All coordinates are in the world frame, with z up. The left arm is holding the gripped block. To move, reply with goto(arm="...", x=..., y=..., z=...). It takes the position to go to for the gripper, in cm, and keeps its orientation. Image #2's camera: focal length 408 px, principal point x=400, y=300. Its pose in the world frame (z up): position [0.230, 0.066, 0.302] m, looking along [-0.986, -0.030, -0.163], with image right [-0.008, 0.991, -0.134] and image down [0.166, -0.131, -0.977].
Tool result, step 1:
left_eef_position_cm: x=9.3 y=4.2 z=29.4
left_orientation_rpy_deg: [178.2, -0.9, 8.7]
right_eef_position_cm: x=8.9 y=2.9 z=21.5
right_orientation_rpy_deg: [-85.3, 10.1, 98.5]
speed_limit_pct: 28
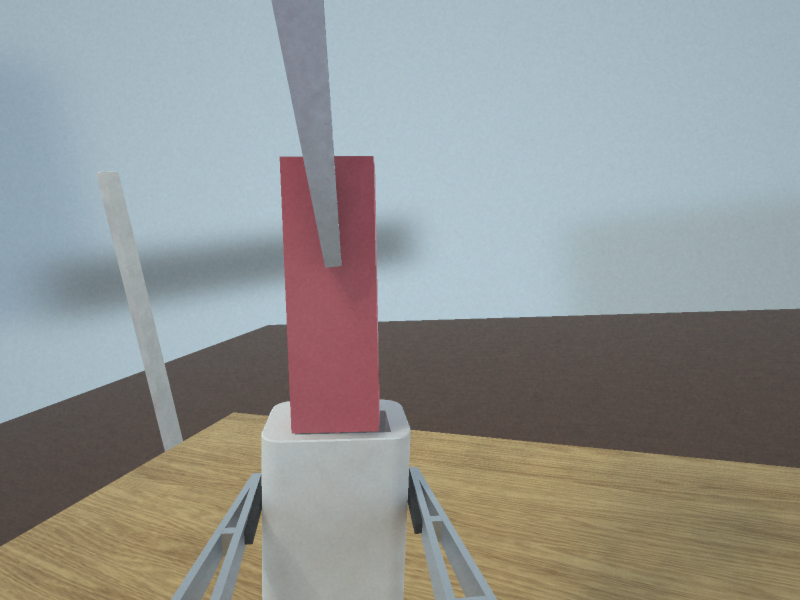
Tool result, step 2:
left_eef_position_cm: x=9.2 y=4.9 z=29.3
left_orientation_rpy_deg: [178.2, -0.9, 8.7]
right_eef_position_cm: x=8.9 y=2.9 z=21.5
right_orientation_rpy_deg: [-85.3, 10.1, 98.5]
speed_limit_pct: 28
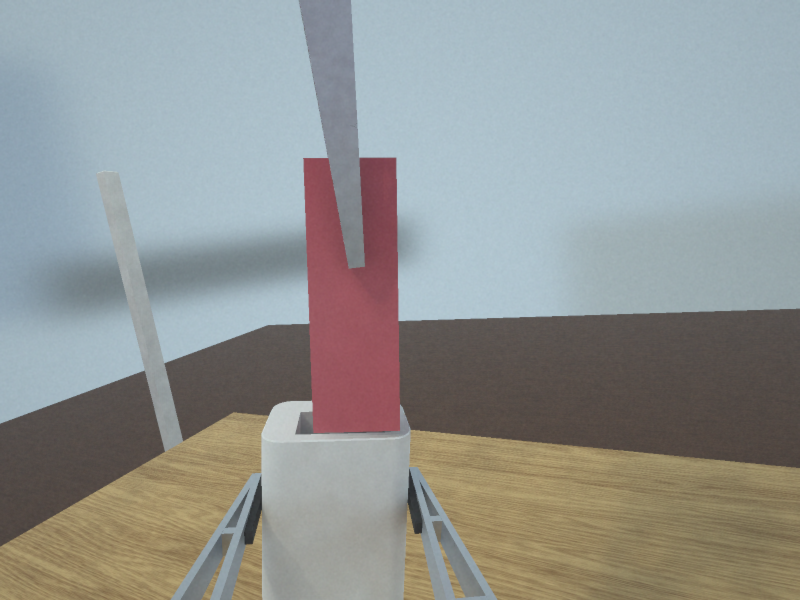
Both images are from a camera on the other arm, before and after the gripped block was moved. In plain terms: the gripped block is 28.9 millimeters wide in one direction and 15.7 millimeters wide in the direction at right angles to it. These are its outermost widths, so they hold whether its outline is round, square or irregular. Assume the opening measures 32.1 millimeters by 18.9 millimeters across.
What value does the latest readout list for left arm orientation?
[178.2, -0.9, 8.7]

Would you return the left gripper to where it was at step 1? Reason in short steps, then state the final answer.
Now at x=9.2 y=4.9 z=29.3
Move by x=0.1 y=-0.7 z=0.1
x: 9.2 + 0.1 = 9.3
y: 4.9 - 0.7 = 4.2
z: 29.3 + 0.1 = 29.4
=> goto(arm="left", x=9.3, y=4.2, z=29.4)
